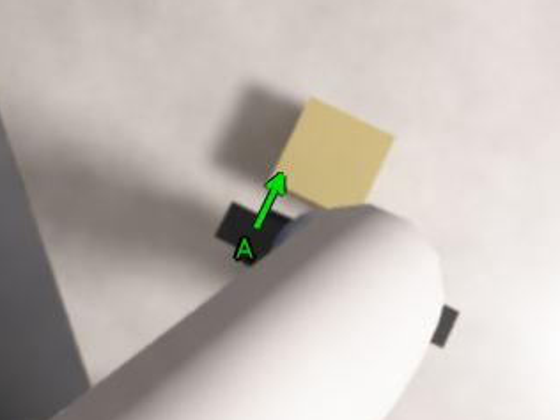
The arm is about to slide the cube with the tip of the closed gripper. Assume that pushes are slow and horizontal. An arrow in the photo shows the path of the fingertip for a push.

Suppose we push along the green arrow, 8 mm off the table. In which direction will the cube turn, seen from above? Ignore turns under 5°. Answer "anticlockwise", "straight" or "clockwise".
clockwise

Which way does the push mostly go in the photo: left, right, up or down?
up

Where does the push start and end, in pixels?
From [256, 226] to [281, 176]
